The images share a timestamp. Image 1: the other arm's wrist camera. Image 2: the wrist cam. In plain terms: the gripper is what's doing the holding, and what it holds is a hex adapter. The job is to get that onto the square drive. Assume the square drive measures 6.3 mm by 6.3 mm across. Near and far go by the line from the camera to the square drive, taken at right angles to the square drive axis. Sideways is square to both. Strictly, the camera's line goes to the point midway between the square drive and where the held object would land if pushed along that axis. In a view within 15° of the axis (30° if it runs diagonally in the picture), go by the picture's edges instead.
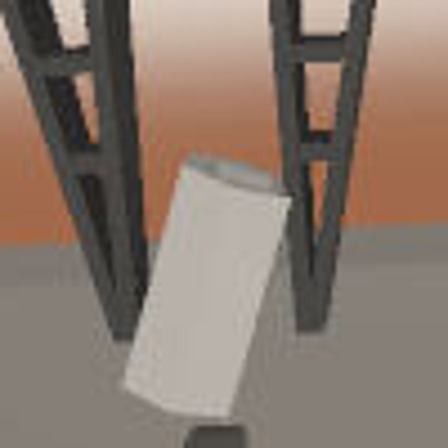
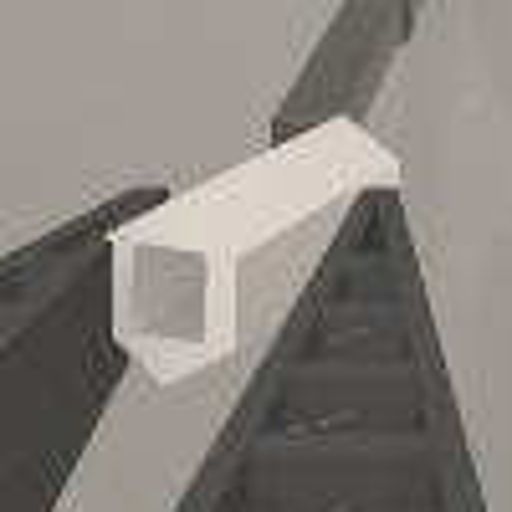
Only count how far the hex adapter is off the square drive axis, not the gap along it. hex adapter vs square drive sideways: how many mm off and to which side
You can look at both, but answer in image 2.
4.7 mm, right

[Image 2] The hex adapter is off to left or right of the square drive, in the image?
Right

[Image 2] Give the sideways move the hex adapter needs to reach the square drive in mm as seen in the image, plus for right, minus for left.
-4.7 mm

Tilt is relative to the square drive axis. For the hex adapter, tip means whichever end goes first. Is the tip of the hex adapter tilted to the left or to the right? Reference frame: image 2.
The tip is tilted to the right.

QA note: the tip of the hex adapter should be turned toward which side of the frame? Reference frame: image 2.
Left

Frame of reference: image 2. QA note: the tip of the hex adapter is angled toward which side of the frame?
Right
